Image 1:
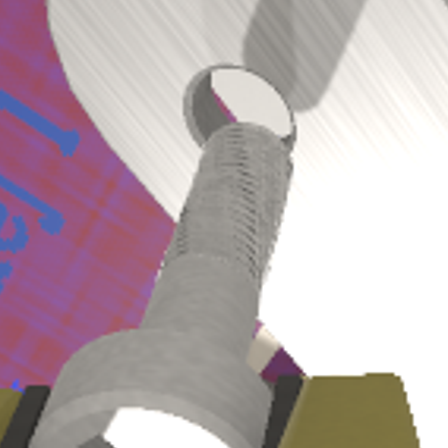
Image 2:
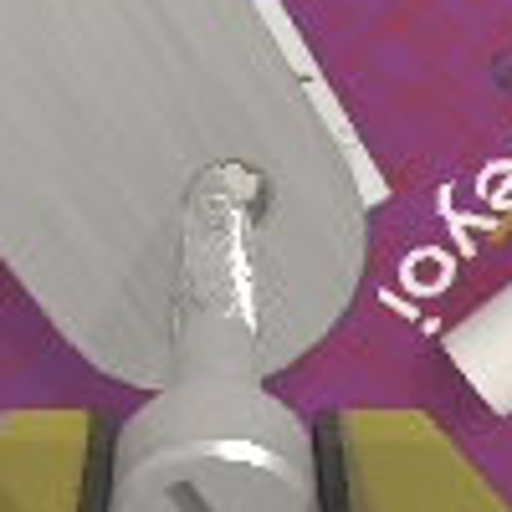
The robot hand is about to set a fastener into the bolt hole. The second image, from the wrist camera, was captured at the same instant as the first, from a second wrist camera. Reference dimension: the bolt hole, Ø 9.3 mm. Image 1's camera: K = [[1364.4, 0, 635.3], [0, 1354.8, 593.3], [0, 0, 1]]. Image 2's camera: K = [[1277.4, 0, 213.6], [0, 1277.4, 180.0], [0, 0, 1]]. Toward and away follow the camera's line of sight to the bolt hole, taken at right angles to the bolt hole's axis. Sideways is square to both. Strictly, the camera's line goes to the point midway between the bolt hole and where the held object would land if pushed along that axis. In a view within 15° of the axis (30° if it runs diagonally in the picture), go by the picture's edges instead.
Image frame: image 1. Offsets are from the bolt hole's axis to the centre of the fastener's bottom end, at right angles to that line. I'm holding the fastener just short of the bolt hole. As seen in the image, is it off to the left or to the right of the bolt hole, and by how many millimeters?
To the right, 3 mm

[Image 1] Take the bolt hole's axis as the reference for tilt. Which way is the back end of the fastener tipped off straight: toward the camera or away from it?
The back end is tipped toward the camera.

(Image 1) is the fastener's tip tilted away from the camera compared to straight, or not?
yes

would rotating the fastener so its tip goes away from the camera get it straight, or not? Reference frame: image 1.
no

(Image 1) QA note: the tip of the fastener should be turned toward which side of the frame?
Right

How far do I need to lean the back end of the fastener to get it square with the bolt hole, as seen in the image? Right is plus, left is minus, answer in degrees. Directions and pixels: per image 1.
-7.1°

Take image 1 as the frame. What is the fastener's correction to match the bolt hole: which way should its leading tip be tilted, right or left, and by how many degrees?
Right, 7.1 degrees
